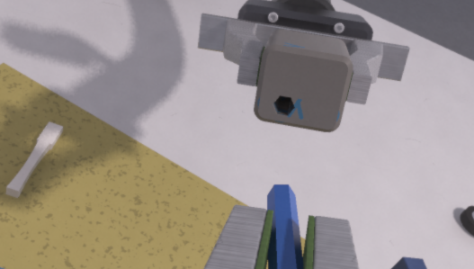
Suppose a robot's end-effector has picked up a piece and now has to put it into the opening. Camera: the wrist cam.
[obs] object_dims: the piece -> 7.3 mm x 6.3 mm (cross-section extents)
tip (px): (281, 195)
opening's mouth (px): (283, 105)
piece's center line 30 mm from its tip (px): (285, 264)
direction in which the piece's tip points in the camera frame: [0.04, -0.40, 0.92]
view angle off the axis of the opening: 17.3 deg
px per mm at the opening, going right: 2.7
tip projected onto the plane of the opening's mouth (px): (290, 115)
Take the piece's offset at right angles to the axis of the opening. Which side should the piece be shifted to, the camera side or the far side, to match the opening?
The camera side, 3.3 mm.
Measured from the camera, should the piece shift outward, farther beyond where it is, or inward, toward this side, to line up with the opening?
Inward
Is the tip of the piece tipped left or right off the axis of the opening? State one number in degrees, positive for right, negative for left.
-4.7
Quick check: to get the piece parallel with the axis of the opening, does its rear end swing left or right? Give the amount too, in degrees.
left, 4.7 deg
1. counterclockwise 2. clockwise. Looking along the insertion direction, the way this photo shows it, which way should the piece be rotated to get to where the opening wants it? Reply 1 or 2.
2
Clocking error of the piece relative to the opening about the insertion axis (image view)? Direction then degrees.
CCW 9.6 deg
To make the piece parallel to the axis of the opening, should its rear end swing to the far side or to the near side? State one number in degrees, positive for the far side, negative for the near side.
-0.3
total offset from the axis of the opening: 4.3 mm
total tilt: 4.7 deg
